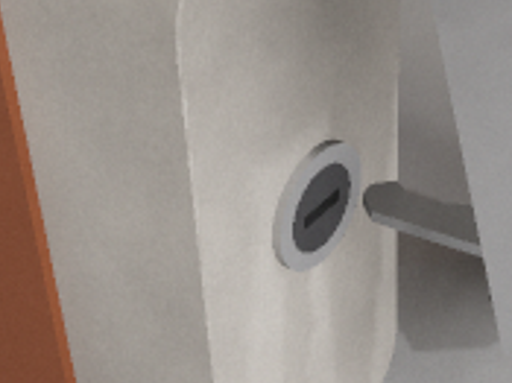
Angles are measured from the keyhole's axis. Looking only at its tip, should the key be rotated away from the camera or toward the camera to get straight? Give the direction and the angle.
Away from the camera, 6.9°

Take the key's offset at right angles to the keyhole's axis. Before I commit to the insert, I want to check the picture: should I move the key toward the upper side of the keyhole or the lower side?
Move it toward the lower side in the picture.

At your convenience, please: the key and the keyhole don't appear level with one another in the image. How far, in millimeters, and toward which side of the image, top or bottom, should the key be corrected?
Toward the bottom, 4.4 mm

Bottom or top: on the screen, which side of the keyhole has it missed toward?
top

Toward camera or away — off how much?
4.4 mm toward the camera.

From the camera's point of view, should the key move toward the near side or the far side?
Toward the far side.

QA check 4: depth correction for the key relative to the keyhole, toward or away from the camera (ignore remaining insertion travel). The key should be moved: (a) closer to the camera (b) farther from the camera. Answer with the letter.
b

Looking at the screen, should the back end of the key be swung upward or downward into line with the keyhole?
downward
